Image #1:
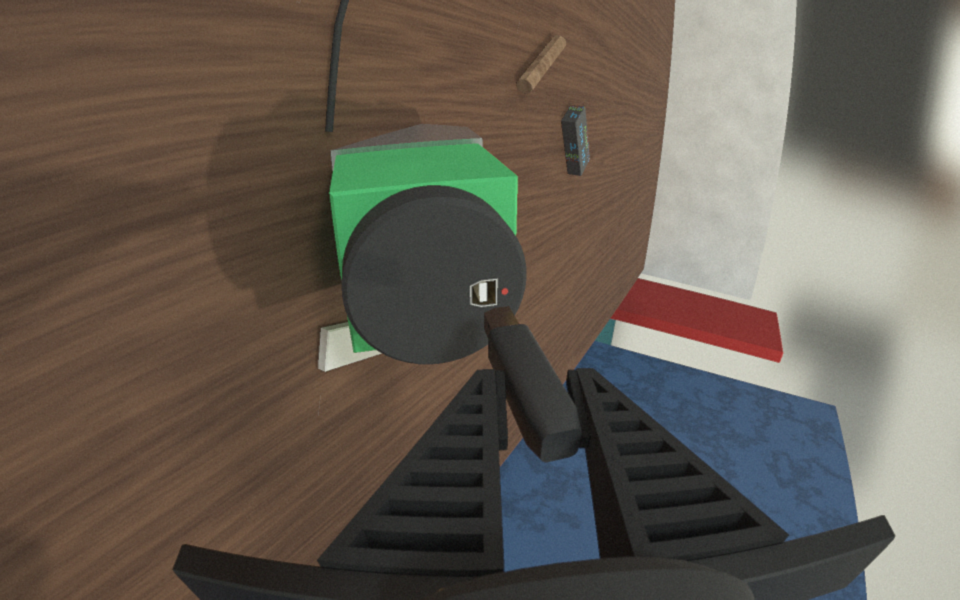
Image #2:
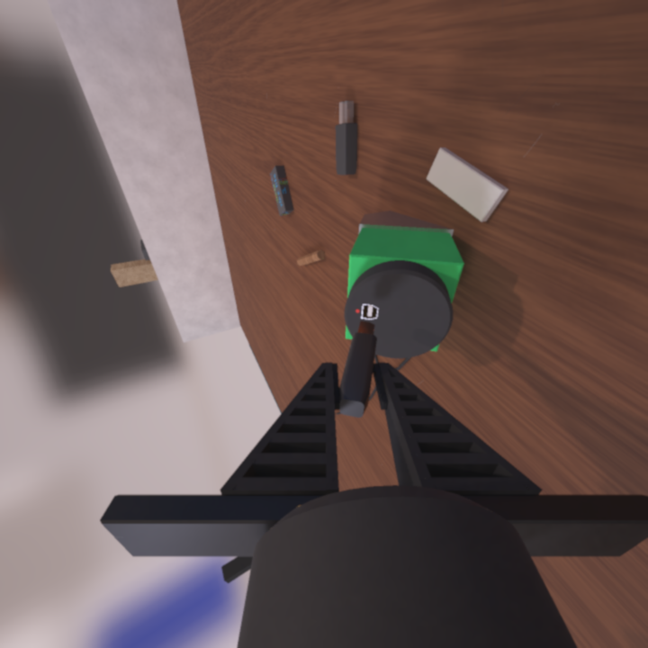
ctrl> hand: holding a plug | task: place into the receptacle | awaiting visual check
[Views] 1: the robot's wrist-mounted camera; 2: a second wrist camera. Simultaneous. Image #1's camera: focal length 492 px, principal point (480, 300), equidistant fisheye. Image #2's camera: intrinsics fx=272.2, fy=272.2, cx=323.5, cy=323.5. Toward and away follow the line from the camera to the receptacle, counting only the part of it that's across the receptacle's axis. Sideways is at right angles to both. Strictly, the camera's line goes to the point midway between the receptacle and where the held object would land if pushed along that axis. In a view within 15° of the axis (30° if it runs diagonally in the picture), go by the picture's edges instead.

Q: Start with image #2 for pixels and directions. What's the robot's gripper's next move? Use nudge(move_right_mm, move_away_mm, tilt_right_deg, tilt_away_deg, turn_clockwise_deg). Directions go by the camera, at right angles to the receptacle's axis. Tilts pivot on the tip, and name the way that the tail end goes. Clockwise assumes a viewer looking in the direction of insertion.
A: nudge(-0.2, 0.1, 0, 0, 0)
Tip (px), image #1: (496, 319)
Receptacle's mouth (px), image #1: (483, 293)
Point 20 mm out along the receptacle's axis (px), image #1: (501, 327)
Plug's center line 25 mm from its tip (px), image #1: (522, 371)
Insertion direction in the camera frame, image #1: [-0.24, -0.48, 0.84]
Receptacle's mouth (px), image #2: (369, 312)
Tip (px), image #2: (367, 327)
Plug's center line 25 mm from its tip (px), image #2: (360, 360)
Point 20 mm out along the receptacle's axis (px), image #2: (365, 333)
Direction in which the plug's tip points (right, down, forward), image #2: [0.24, -0.55, 0.80]
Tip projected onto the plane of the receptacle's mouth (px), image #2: (370, 312)
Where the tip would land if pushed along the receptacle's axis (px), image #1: (483, 293)
